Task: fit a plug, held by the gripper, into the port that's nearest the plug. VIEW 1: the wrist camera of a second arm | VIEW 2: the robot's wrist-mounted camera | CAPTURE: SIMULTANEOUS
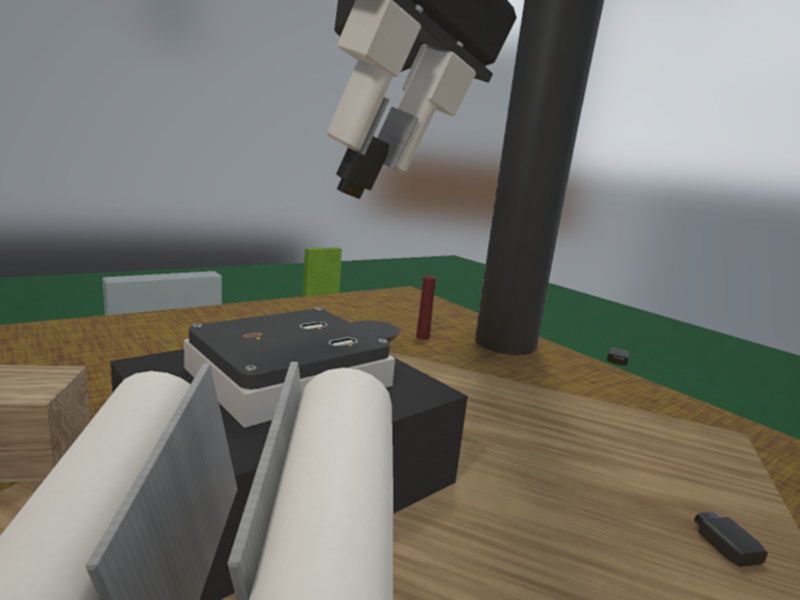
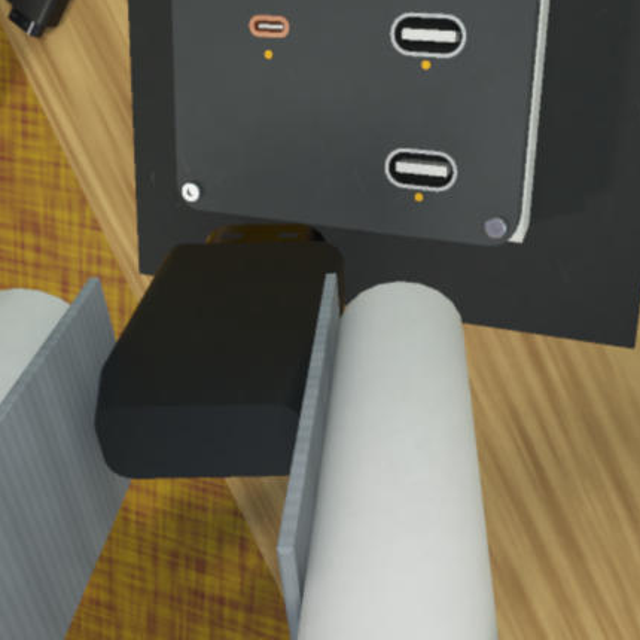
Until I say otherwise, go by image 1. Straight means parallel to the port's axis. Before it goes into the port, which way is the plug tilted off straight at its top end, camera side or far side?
Camera side
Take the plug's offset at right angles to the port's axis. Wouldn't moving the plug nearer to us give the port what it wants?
Yes
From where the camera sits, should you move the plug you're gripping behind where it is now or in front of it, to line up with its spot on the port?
In front
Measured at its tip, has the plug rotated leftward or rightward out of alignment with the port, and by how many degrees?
Leftward, 21°
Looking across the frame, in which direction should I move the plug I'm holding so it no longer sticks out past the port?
To the right.
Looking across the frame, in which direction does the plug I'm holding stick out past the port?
To the left.
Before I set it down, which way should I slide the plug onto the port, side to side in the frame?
Right
